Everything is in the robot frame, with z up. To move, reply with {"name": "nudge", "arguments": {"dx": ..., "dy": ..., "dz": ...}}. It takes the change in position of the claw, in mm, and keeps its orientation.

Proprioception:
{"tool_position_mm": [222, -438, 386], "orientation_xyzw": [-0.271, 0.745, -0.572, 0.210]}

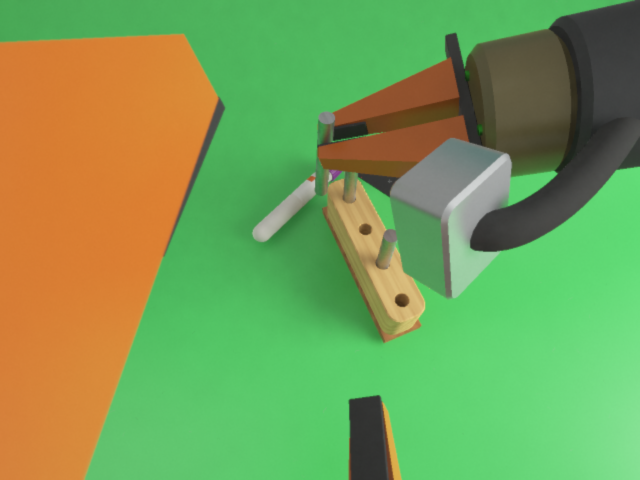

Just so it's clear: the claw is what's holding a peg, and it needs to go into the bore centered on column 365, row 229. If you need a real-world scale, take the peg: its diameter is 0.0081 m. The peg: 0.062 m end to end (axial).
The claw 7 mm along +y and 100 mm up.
{"name": "nudge", "arguments": {"dx": 0, "dy": 7, "dz": 100}}
